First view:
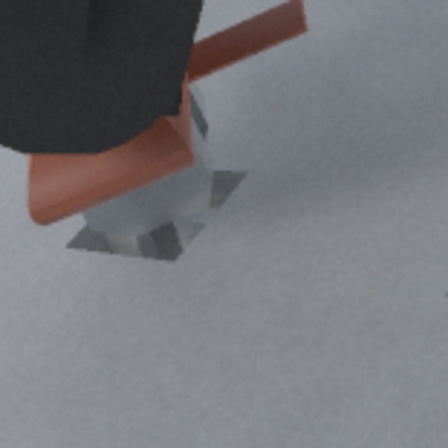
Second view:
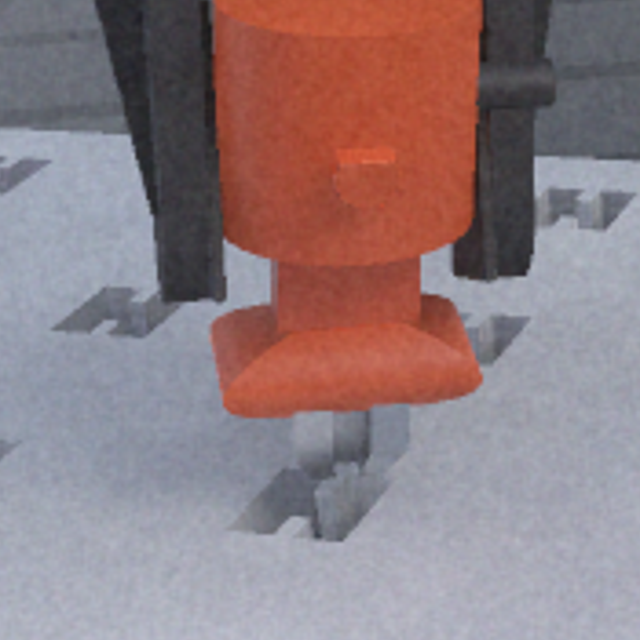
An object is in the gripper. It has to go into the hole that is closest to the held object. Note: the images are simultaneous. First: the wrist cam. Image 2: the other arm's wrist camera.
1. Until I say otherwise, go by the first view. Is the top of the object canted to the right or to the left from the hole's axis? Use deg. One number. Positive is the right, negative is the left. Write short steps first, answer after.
Tip at (167, 196)
10 mm back along its center line: (116, 106)
If it were straight, that would be at (130, 93)
The difference has a component of 17.4 px to the left
At about 12.56 px/mm, that's 17.4 / 12.56 = 1.4 mm
Its top leans asin(1.4 / 10) = 8° that way, so its tip points to the right
Final answer: -8
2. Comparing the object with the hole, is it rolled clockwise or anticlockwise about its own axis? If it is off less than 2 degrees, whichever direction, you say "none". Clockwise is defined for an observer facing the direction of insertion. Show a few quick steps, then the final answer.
Across its tip, its midline runs from (129, 211) to (205, 180)
Matched to the hole, that would run from (135, 194) to (200, 198)
So it's rolled about 34° anticlockwise
Final answer: Anticlockwise
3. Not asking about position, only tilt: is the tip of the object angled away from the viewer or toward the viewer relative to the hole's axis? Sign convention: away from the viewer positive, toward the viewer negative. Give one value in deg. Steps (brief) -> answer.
If it were straight, the object would be seen about 59° from end-on
It's seen about 54° from end-on
Its top leans 59 - 54 = 5° toward the viewer, so its tip points away from the viewer
Final answer: +5
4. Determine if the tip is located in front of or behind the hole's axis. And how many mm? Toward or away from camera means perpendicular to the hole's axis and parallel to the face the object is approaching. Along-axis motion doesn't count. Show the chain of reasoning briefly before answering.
The first view: tip at (167, 196), hole at (155, 210)
The second view: tip at (343, 456), hole at (312, 503)
Let g be the gap along the axis, d the offset away from the first view's camera, and s the offset to the right in the first view
s ≈ 1.4 mm
In the first view it looks 0.8 mm out along the axis: 0.85 g + 0.52 d = 0.8
In the second view it looks 3.6 mm across the axis (right is positive): -0.97 d - 0.25 s = 3.6
Solving: g = 3.4 mm, d = -4.1 mm
Final answer: 4.1 mm in front
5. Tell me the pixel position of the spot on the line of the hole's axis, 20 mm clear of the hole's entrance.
(80, 4)
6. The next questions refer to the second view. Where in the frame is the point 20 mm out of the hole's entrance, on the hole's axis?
(285, 319)
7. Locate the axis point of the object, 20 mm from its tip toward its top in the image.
(345, 280)
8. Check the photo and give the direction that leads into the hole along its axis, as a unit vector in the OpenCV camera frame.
[0.06, 0.93, 0.35]
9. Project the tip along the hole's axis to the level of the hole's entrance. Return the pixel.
(347, 486)
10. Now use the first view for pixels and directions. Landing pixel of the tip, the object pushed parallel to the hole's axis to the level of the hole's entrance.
(178, 228)
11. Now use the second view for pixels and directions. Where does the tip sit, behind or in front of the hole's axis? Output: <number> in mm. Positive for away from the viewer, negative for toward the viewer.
+2.3
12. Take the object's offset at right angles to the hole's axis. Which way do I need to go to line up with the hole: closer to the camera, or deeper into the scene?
Closer to the camera.
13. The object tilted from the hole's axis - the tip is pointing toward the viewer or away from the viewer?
Away
